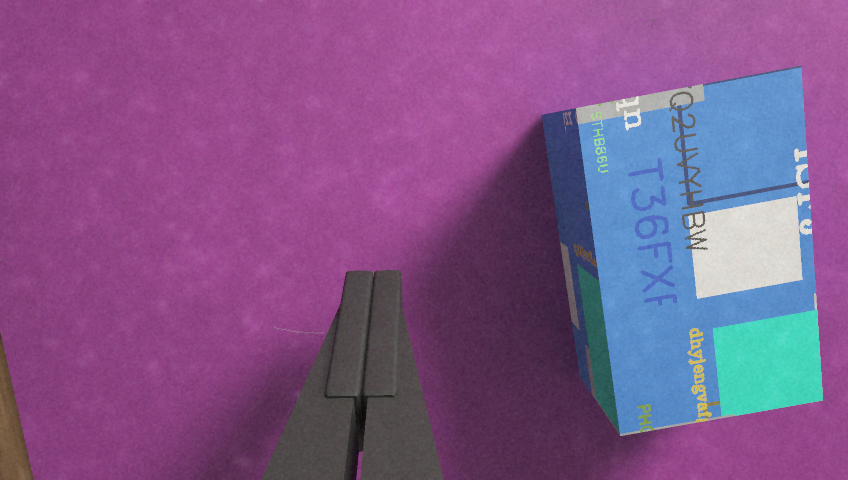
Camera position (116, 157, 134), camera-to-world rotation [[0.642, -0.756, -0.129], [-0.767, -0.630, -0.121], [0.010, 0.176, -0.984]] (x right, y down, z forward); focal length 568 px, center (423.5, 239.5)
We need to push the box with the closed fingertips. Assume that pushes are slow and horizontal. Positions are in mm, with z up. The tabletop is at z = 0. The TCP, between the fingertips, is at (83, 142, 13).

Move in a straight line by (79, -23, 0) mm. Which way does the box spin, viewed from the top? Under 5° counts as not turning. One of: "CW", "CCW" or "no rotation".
CW
